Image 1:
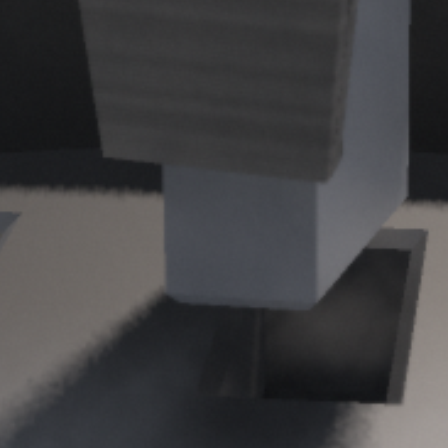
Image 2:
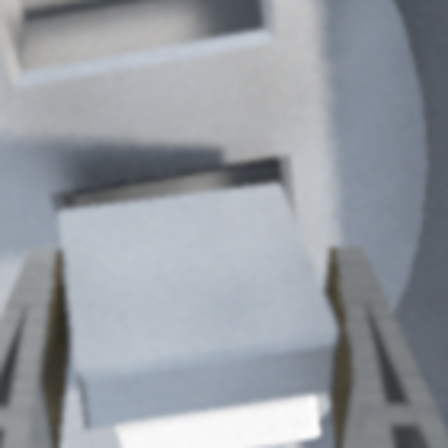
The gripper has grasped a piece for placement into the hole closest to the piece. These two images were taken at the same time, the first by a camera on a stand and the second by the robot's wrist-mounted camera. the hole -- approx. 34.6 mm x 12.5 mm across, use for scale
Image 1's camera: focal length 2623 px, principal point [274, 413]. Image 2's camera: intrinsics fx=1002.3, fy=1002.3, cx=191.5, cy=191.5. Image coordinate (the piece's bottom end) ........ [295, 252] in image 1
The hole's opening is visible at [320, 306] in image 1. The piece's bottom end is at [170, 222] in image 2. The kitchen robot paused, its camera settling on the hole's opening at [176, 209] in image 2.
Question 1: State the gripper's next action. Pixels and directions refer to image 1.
Tilt the piece's back end 5.7 degrees towards the camera, pivoting on its leading end. Turn it 8.0 degrees counterclockwise, as seen from its back end. Move the piece 2.1 mm right and 0.8 mm away from the camera. Then guide it straight in.
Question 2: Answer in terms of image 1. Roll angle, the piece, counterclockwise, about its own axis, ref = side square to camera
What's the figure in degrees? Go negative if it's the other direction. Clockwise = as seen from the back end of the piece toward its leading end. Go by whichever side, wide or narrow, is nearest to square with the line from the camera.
-13.7
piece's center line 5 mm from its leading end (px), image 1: [294, 190]
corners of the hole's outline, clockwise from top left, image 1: [265, 228], [411, 234], [384, 396], [215, 388]
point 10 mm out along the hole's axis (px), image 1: [322, 186]
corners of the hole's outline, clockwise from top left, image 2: [59, 198], [281, 161], [288, 219], [78, 255]
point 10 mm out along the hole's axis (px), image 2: [181, 254]
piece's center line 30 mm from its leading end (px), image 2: [207, 370]
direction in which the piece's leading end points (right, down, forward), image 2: [-0.18, -0.62, 0.77]
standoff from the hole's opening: 4.8 mm
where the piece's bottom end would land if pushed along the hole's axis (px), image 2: [168, 201]
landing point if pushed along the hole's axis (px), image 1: [294, 309]
